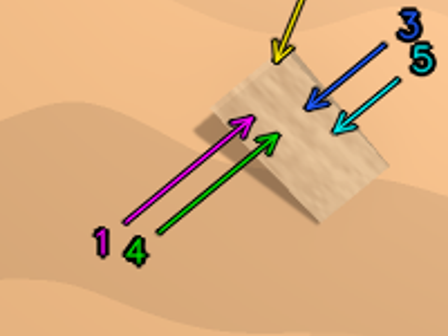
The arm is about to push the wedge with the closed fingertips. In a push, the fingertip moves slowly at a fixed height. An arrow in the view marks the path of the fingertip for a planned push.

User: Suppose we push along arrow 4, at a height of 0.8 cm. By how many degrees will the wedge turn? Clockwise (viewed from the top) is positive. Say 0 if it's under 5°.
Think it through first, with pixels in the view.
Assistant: The push goes from (159, 232) to (276, 135).
In the view, it goes mostly right.
The center of mass is at (291, 122).
The push's line passes through the center of mass.
Pushing right, through the center of mass, slides it with almost no turn.
Answer: 0
